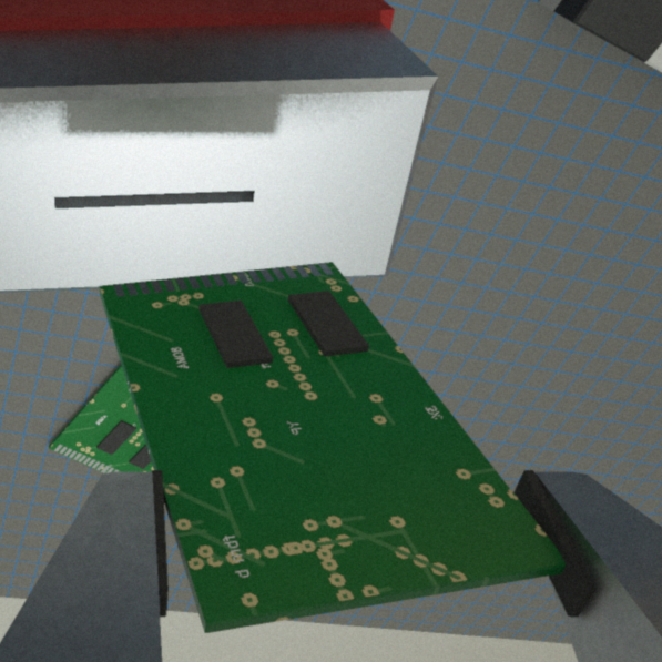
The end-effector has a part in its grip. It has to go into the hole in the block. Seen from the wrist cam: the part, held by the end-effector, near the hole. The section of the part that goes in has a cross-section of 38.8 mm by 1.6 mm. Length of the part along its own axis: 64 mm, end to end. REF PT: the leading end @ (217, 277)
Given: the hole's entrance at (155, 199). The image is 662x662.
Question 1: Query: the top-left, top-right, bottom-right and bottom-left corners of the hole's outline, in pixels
(54, 197), (255, 190), (253, 202), (54, 209)
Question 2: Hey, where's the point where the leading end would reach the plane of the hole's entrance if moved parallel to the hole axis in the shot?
(187, 178)
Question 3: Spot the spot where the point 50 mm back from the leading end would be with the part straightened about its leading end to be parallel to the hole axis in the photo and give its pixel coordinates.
(289, 515)
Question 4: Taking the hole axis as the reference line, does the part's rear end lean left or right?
right
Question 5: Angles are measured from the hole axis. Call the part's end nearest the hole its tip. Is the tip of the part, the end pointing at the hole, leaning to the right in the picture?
No
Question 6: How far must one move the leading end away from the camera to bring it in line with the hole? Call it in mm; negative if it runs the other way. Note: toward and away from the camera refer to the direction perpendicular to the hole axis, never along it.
2.5
